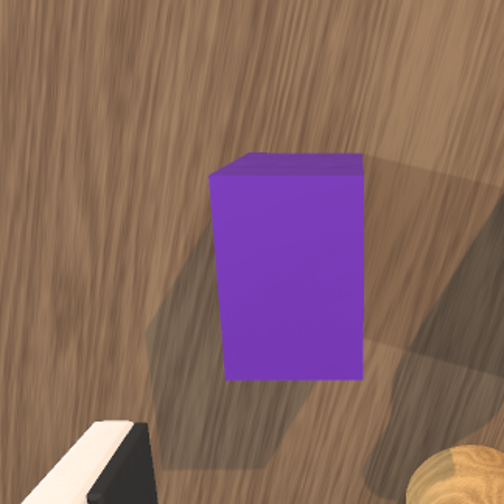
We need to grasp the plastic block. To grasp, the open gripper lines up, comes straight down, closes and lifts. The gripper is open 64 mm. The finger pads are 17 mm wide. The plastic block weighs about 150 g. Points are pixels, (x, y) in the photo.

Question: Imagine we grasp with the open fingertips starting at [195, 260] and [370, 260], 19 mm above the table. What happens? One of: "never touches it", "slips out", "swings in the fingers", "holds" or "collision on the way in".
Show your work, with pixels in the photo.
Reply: Way in: clear.
The fingers overlap it by 41 mm from their tips.
Width at the pads: 42 mm
Once gripped, the pads press on it head-on.
Weight: about 150 g
Center of mass: [300, 255], 5 mm horizontally from the middle of where it's gripped
The pads can hold that.
Answer: holds
